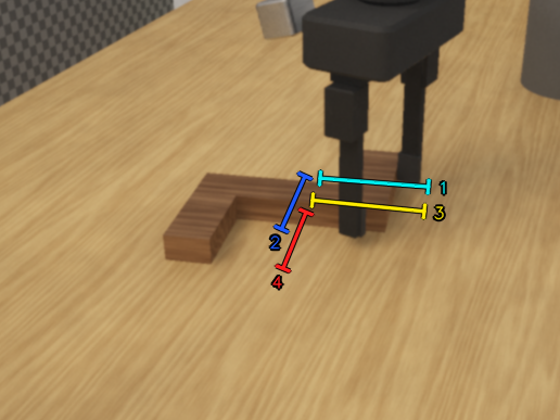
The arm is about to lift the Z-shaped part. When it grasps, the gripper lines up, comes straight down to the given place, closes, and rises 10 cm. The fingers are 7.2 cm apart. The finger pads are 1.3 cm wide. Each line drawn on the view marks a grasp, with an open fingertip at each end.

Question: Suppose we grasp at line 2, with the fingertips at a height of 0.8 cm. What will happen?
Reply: It's held firmly, and lifts cleanly.
